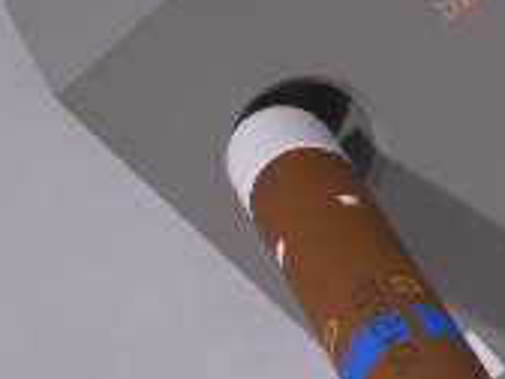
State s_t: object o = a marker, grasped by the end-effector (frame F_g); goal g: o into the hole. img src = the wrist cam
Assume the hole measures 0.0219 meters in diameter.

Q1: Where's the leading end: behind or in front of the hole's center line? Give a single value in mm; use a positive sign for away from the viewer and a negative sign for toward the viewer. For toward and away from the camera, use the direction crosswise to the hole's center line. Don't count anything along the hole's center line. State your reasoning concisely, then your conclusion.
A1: Leading end at (281, 157), hole at (310, 156)
Gap along the axis ≈ 0.5 mm
Pushed straight in, it lands at (279, 155)
Its miss has a component of 17.7 px toward the viewer
Scale that way ≈ 6.13 px/mm
Offset = 17.7 / 6.13 = 2.9 mm
Answer: -2.9
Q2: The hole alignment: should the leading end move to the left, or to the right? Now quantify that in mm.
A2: Right, 3.8 mm
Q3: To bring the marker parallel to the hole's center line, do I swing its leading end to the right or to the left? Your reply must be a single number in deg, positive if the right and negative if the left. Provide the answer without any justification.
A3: -2
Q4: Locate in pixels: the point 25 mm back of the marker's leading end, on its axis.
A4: (330, 239)
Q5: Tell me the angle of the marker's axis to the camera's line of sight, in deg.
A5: 30°
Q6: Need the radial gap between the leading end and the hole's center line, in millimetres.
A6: 4.8 mm
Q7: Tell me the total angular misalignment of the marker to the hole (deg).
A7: 3°
